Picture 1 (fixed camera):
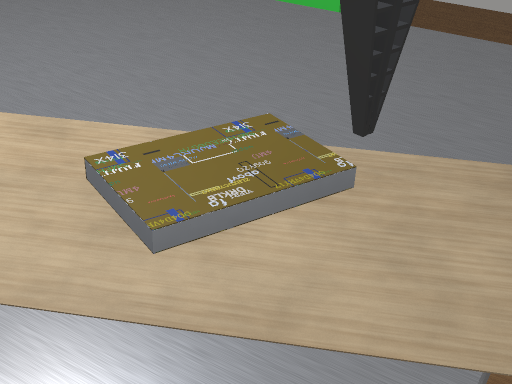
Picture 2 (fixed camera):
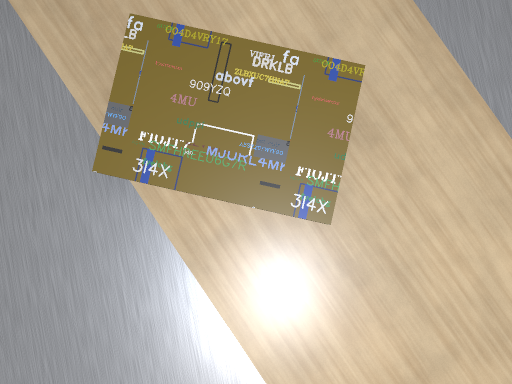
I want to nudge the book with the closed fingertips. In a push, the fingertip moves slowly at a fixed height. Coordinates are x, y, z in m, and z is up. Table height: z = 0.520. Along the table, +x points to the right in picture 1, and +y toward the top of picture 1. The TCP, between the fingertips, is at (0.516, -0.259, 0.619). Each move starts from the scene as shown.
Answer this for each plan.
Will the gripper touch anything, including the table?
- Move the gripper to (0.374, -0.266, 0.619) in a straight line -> No
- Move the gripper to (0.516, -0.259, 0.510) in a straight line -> Yes
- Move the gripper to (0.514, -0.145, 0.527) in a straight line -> Yes
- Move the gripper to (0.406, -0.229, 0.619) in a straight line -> No
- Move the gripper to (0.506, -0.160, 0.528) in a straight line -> Yes
